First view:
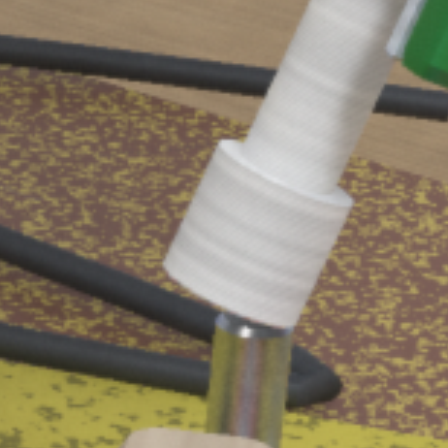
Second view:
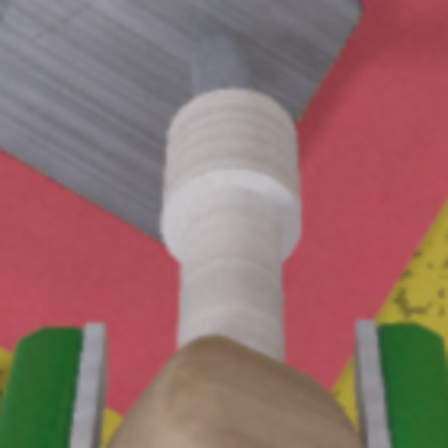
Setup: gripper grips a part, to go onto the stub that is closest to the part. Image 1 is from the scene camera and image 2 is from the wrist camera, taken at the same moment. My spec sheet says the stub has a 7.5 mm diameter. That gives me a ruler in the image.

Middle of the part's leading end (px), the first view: (228, 295)
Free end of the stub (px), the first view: (255, 317)
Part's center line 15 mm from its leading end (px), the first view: (295, 153)
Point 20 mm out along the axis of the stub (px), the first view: (276, 117)
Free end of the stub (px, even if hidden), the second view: (230, 161)
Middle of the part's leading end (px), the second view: (232, 140)
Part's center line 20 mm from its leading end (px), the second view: (231, 277)
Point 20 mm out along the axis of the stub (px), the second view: (238, 232)
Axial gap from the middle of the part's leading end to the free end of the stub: 2 mm
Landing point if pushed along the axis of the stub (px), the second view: (231, 133)
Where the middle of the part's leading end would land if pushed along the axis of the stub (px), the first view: (226, 319)
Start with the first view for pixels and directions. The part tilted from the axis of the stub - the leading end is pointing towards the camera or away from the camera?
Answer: Towards
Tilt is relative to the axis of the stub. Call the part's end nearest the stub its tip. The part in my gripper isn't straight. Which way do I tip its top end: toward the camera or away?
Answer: Toward the camera.
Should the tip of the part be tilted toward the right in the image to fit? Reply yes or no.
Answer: yes
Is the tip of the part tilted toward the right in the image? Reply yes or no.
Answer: no
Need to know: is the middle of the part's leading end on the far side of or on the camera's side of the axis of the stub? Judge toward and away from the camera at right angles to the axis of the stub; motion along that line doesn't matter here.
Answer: Camera's side
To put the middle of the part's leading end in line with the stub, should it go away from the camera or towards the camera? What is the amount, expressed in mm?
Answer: 1 mm away
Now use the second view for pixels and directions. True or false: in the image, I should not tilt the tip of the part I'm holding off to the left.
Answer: False
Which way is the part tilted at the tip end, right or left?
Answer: Right
